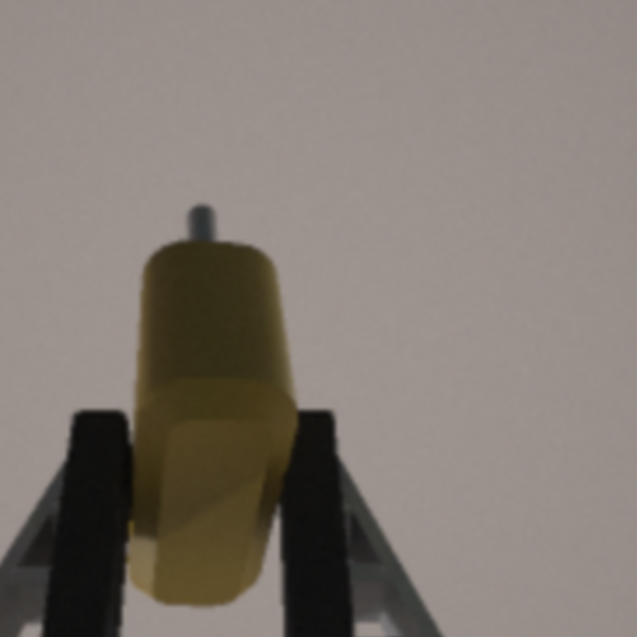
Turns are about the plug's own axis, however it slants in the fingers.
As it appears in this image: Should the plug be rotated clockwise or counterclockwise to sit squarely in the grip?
Counterclockwise
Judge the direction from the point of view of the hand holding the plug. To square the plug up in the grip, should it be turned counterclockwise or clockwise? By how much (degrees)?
Counterclockwise, 7 deg
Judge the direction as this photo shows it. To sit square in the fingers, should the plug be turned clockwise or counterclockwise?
Counterclockwise
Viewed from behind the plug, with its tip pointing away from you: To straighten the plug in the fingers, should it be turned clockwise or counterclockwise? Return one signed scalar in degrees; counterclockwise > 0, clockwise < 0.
+7
